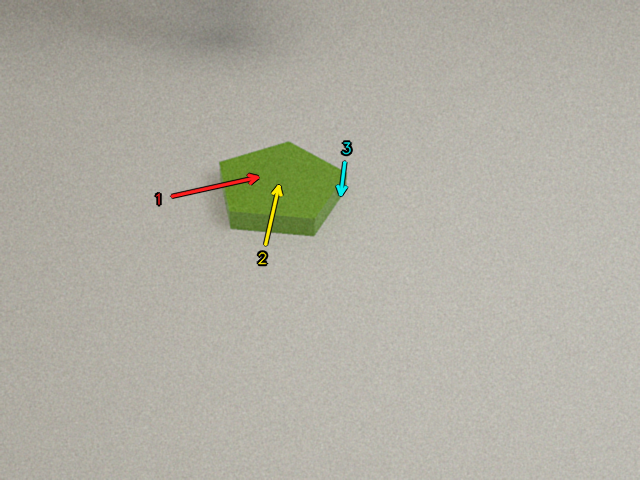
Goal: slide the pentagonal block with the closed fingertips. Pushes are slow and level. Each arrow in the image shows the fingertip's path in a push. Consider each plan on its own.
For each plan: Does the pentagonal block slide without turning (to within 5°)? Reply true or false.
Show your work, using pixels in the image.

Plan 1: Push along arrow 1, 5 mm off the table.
Center of mass: [280, 188]
Path: [172, 196] to [257, 177]
Looking along the push, its line passes 18 mm left of the center of mass.
Pushing on the left turns it clockwise.
Answer: false

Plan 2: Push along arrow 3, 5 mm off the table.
Center of mass: [280, 188]
Path: [344, 162] to [340, 194]
Looking along the push, its line passes 38 mm left of the center of mass.
Pushing on the left turns it clockwise.
Answer: false
